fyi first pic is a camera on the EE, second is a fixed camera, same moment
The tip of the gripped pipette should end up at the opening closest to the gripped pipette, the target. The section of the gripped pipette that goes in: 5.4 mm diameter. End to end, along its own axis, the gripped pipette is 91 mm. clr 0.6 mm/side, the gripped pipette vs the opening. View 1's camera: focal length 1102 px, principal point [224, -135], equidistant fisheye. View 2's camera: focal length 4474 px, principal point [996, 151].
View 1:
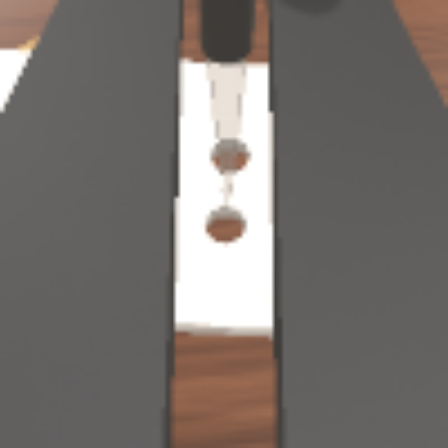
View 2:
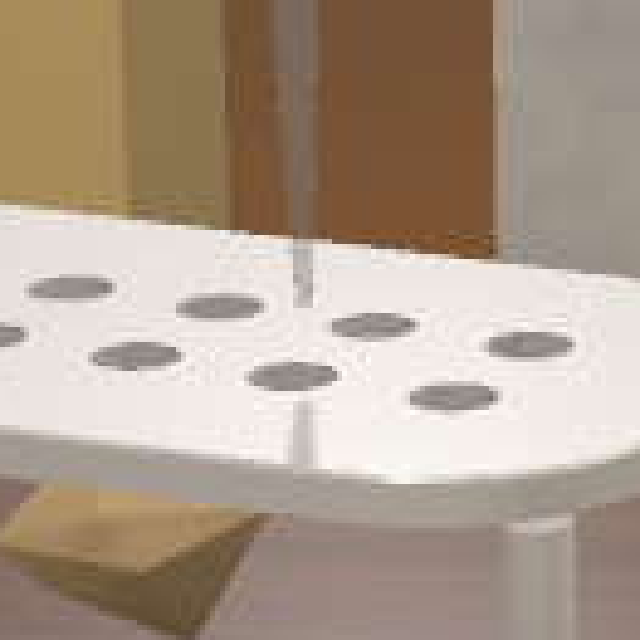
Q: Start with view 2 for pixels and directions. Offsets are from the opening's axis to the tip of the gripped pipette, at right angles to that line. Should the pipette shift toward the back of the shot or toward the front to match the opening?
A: Toward the front

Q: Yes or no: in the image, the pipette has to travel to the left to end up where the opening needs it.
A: Yes

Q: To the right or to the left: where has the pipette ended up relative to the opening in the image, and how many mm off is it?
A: To the right, 0.9 mm
